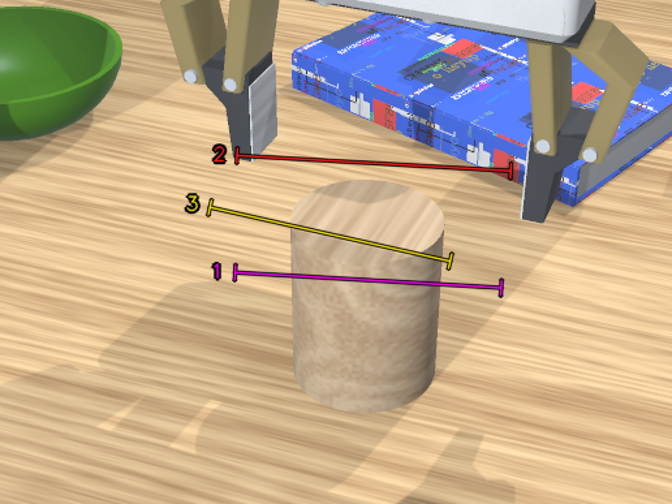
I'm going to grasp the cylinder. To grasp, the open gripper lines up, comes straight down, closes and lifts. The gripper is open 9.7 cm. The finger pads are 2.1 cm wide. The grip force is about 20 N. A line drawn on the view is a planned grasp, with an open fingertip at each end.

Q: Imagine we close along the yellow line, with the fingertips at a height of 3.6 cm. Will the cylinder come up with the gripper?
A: No.
